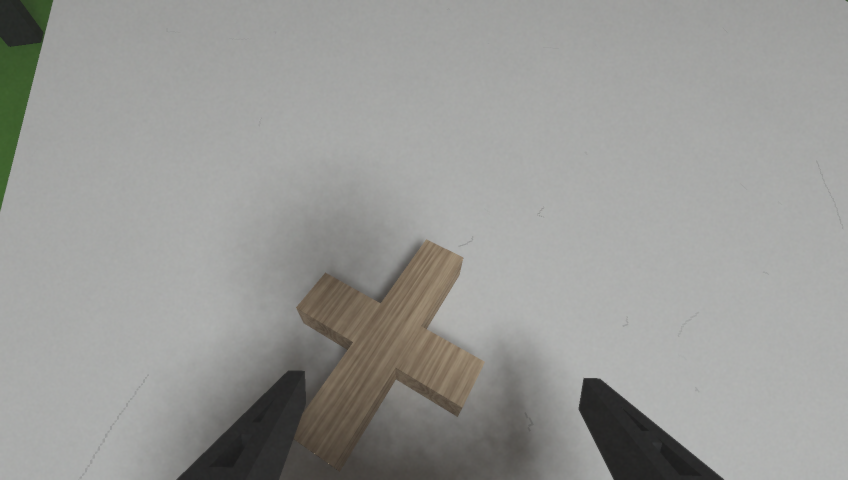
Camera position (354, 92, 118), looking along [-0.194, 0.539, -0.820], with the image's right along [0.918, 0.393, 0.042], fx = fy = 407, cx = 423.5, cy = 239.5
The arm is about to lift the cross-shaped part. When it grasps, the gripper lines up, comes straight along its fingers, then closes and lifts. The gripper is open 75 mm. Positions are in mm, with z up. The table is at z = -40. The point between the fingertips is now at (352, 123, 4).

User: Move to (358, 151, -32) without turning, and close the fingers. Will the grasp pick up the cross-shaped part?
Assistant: No.
